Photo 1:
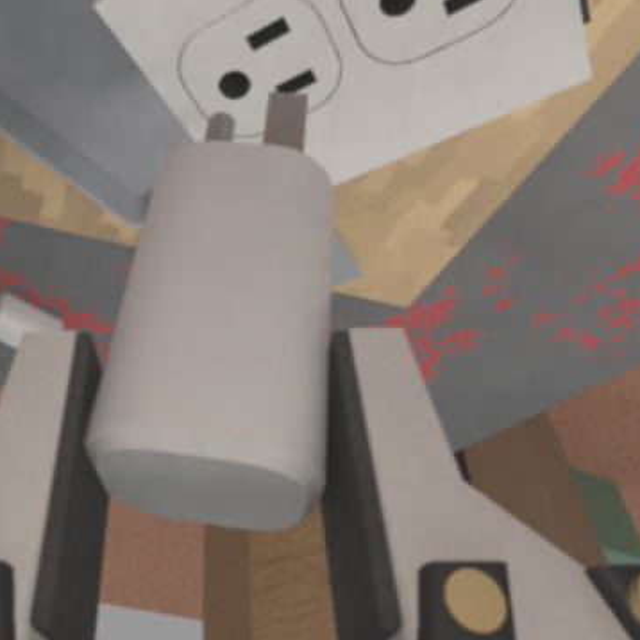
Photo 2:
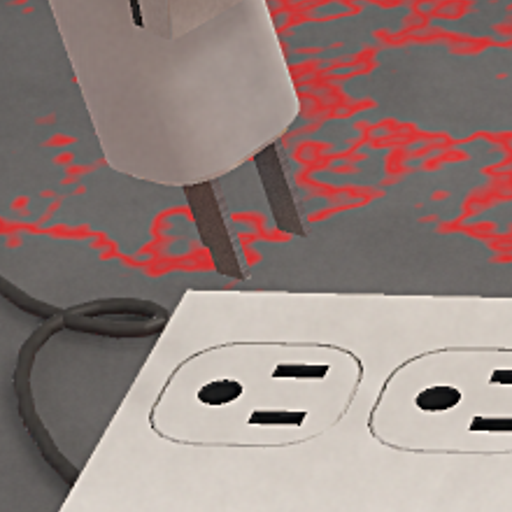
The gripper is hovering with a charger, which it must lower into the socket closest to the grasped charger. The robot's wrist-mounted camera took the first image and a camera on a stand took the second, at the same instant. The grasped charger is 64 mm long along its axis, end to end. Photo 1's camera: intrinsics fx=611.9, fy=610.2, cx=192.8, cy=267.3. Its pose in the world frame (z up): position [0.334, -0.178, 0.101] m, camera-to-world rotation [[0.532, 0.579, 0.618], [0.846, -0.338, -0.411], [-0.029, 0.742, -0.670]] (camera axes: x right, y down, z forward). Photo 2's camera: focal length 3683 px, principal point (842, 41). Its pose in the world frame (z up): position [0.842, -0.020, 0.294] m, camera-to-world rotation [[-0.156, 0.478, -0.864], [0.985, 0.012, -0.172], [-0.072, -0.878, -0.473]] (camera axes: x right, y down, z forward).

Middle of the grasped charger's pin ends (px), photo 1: (255, 123)
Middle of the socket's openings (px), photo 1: (259, 72)
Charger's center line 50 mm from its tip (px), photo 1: (217, 380)
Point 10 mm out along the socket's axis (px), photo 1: (261, 99)
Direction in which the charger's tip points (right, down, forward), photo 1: [0.16, -0.79, 0.60]
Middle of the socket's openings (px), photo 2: (256, 393)
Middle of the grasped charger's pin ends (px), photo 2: (243, 248)
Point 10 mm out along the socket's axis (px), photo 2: (247, 338)
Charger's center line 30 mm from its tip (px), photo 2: (183, 76)
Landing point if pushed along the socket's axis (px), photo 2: (266, 378)
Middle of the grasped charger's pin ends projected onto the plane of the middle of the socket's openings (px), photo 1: (251, 55)
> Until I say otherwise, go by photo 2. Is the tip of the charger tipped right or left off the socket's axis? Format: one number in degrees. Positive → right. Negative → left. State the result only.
8
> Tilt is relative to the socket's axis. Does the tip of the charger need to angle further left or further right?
Further left
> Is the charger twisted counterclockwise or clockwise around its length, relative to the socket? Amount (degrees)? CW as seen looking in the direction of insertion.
Clockwise, 30 deg
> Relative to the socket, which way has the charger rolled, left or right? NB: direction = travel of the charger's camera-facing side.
Left
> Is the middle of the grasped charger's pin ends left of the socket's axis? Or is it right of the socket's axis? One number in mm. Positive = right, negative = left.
2
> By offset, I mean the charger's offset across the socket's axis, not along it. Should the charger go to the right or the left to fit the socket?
It should go to the left.
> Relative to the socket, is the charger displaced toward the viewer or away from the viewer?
Away from the viewer
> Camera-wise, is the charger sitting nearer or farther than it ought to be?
farther
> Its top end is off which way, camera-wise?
Away from the camera.
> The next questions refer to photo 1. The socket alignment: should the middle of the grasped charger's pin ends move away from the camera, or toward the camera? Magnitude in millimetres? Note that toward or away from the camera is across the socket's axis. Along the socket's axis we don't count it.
Away, 4 mm
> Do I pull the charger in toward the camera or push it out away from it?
Push it out away from the camera, 4 mm.
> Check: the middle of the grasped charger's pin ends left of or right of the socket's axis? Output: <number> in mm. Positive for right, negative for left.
-1
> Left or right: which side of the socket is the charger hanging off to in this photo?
left
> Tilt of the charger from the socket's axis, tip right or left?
Right
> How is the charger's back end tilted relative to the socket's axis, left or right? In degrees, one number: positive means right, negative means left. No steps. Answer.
-8
